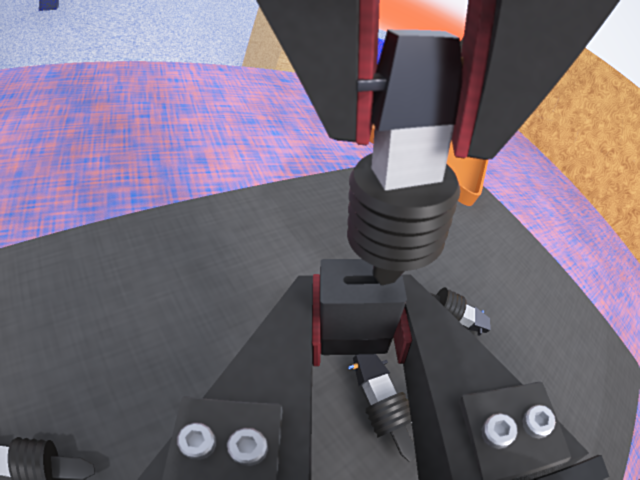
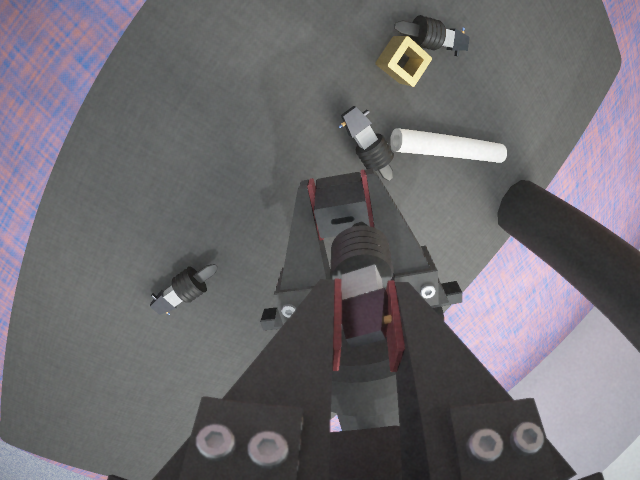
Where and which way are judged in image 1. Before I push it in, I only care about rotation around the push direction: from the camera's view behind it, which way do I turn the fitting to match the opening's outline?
Clockwise

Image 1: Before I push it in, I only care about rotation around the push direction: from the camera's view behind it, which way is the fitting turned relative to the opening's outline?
Counterclockwise

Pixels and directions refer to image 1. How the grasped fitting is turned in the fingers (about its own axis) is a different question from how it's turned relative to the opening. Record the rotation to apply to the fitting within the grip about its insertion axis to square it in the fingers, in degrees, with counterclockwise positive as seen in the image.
-25.7°

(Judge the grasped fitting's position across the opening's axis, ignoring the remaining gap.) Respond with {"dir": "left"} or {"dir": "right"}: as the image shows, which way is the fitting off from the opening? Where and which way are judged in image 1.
{"dir": "right"}

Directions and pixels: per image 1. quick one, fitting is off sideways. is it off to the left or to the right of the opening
to the right

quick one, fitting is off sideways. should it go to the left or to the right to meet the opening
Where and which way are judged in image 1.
to the left

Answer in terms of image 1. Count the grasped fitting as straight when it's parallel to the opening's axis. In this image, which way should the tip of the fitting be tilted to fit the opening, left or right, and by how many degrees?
Left, 1.5 degrees
